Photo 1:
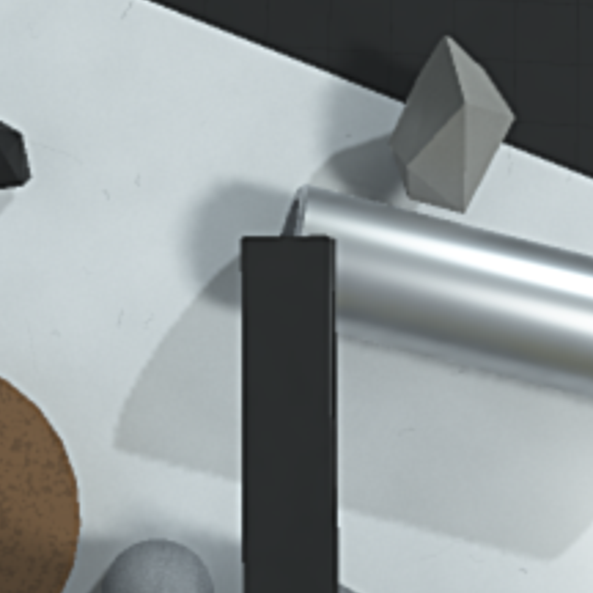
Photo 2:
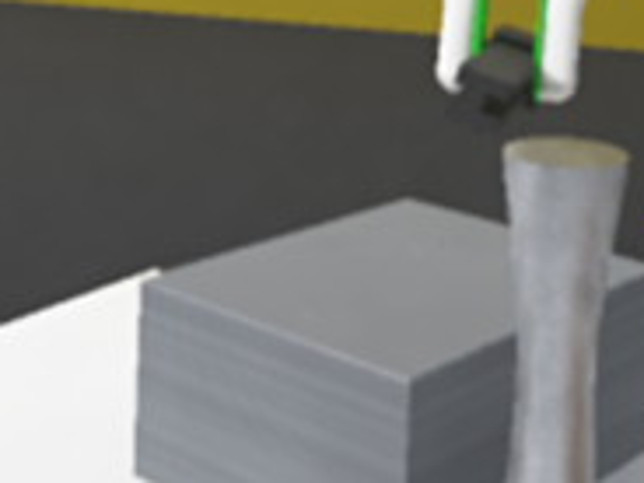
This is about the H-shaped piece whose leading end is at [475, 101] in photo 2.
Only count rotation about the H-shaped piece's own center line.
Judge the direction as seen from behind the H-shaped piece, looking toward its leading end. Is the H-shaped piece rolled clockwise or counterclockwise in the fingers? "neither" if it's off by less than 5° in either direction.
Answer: Counterclockwise

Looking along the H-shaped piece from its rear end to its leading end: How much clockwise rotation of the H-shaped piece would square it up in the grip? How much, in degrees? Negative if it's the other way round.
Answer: 16
